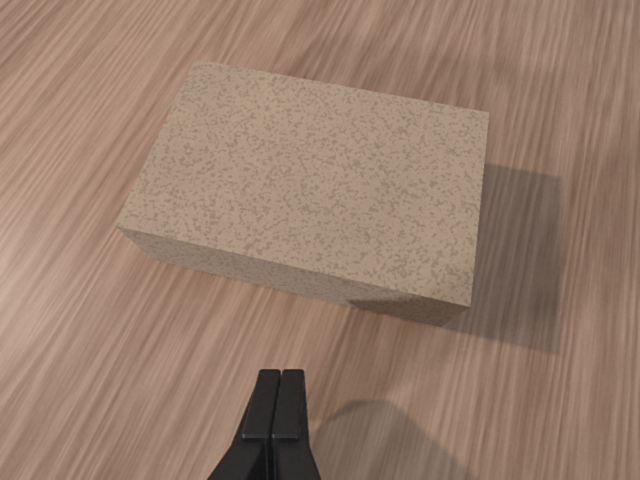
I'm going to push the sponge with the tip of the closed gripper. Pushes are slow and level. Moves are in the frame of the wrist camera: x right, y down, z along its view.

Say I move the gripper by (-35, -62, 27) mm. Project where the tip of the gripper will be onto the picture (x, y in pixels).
(181, 181)

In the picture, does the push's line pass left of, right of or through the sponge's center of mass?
Left of it

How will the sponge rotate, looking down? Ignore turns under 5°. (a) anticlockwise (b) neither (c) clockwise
c
